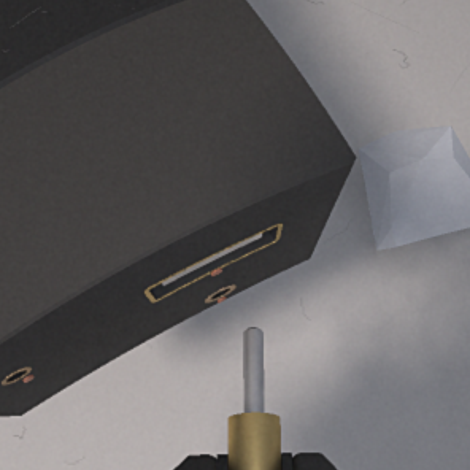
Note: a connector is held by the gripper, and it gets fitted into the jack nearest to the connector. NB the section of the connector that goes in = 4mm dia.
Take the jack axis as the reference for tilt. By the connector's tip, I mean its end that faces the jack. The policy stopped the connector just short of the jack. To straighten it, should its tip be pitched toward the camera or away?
Its tip should be pitched toward the camera.

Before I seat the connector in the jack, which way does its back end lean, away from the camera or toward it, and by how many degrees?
Toward the camera, by 17 degrees.

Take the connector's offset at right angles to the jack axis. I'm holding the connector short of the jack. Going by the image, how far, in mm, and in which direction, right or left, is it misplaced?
2.4 mm, right

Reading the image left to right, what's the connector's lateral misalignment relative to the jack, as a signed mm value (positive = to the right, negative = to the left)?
+2.4 mm

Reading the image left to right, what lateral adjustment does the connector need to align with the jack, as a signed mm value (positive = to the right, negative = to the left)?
-2.4 mm

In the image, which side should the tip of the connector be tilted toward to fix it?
Left

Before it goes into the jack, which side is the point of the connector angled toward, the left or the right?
It's angled toward the right.
